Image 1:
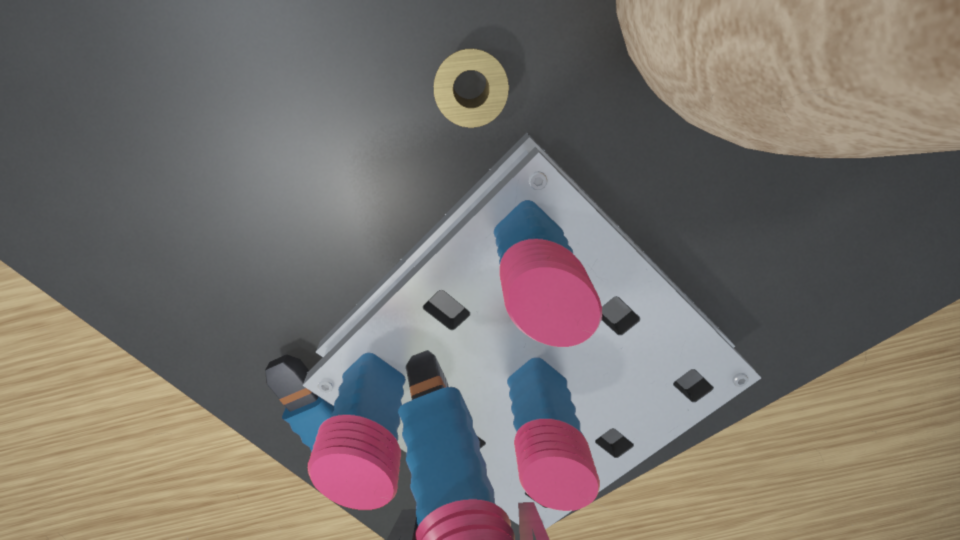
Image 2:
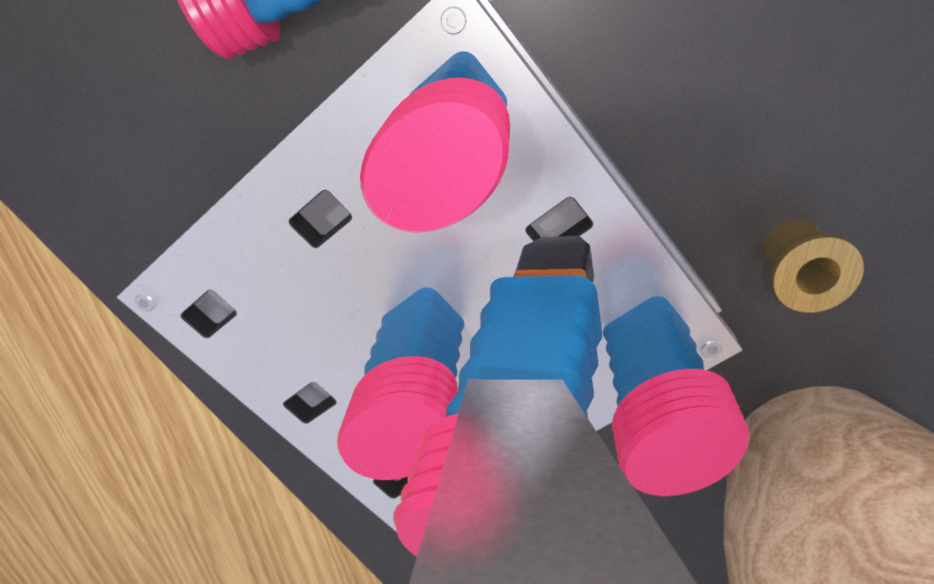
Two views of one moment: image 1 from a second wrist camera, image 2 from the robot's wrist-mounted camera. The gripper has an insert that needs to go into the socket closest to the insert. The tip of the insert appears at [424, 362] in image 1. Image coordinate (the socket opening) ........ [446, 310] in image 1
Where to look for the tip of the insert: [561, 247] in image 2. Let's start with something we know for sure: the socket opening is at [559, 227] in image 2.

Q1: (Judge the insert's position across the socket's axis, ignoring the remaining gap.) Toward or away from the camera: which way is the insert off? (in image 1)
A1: Away from the camera
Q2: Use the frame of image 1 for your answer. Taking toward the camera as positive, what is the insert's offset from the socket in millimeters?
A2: -2.1 mm
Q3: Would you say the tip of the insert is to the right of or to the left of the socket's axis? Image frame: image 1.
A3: left
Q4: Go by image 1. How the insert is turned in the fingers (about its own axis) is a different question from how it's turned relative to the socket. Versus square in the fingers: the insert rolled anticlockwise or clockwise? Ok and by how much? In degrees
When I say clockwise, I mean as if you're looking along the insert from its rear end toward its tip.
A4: anticlockwise, 9 deg
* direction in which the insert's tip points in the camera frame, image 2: [0.25, -0.62, 0.74]
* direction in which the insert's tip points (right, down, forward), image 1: [-0.25, -0.57, 0.78]
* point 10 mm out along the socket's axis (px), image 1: [446, 327]
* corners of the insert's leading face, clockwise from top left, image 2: [539, 237], [580, 235], [584, 258], [543, 259]
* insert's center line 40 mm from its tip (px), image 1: [454, 493]
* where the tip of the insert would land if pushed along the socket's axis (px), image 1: [427, 315]
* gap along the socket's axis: 24.4 mm
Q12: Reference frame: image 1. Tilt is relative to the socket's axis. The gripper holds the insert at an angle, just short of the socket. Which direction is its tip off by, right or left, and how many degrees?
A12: Left, 12 degrees
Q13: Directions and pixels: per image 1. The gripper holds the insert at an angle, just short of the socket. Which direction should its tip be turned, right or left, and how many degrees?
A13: Right, 12 degrees
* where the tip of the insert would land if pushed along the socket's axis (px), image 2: [556, 201]
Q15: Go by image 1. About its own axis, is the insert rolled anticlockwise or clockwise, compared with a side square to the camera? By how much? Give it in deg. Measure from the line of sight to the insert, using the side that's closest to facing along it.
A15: anticlockwise, 9 deg
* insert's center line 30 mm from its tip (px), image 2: [534, 358]
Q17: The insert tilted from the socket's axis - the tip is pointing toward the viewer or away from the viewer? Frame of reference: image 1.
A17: toward
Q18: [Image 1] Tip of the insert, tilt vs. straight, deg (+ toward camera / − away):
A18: 8°
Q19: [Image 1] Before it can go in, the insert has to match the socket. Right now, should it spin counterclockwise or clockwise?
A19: counterclockwise
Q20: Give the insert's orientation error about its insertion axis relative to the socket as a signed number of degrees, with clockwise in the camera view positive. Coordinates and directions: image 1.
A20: 29°
